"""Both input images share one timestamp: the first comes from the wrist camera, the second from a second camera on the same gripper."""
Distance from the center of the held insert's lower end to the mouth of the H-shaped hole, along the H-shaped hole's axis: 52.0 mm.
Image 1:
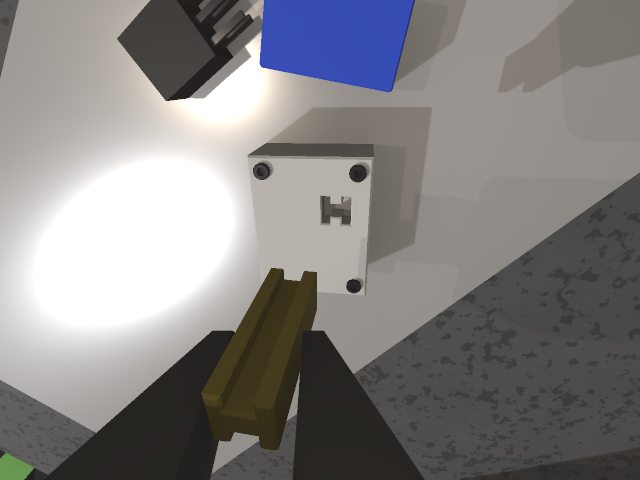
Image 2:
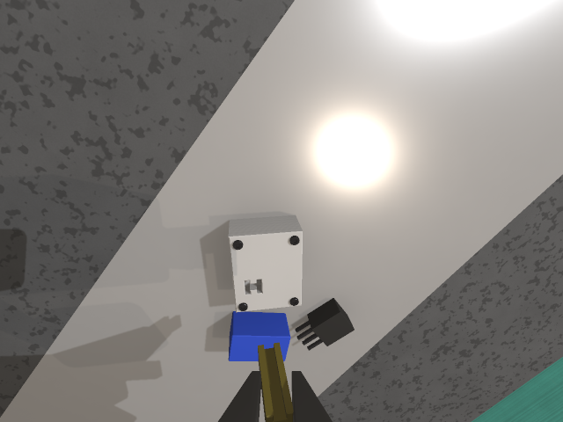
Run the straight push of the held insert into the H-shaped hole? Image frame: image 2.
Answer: No. Tilt the held insert's rear end 2° left, pivoting on its leading end. Move the held insert 0.0054 m left. Then guide it straight in.
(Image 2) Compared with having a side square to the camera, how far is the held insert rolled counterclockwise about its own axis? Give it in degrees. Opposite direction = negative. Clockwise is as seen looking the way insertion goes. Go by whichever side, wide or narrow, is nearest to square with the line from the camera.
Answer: -6
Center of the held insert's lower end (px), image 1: (295, 287)
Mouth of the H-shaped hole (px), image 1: (336, 211)
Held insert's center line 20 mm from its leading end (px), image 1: (270, 349)
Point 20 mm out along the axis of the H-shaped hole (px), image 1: (330, 233)
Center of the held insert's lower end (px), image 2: (268, 351)
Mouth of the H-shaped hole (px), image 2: (253, 287)
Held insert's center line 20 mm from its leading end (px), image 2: (274, 388)
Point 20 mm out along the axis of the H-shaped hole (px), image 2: (254, 308)
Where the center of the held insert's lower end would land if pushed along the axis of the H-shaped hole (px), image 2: (261, 286)
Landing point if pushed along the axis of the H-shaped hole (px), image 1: (322, 209)
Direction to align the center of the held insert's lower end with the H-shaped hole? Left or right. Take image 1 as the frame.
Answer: Right
